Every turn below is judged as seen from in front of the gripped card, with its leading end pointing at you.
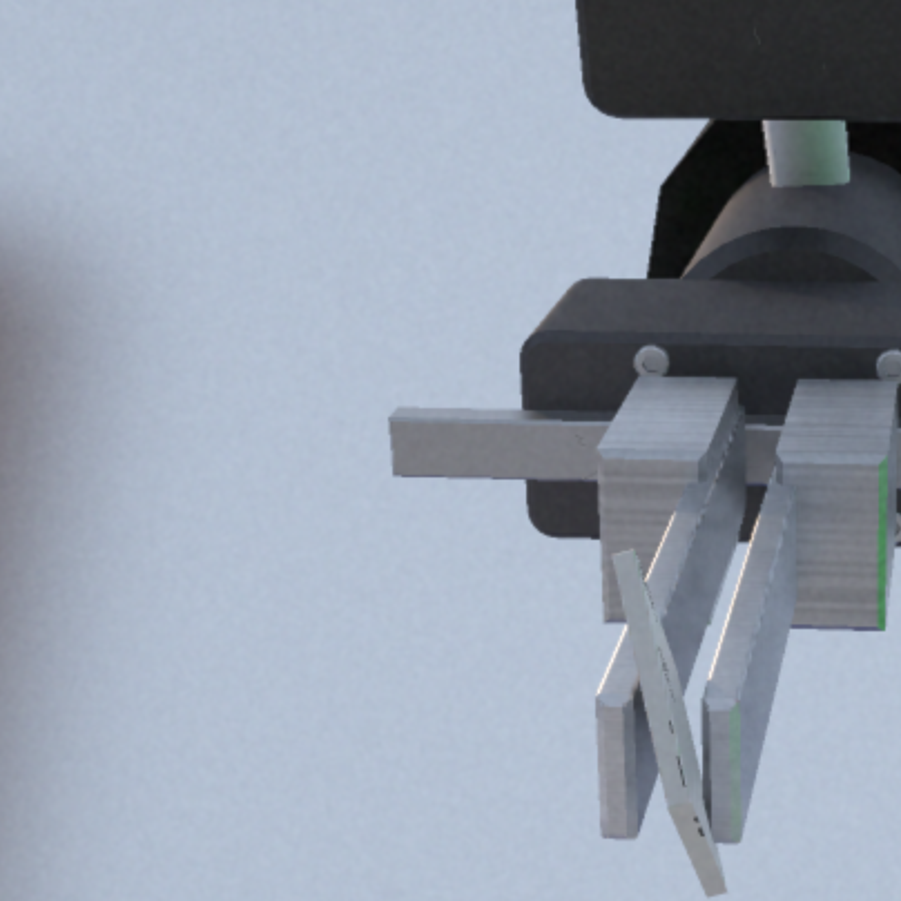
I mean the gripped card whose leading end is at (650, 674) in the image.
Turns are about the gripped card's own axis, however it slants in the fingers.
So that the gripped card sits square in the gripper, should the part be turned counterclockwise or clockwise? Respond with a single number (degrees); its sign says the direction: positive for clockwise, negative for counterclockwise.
17
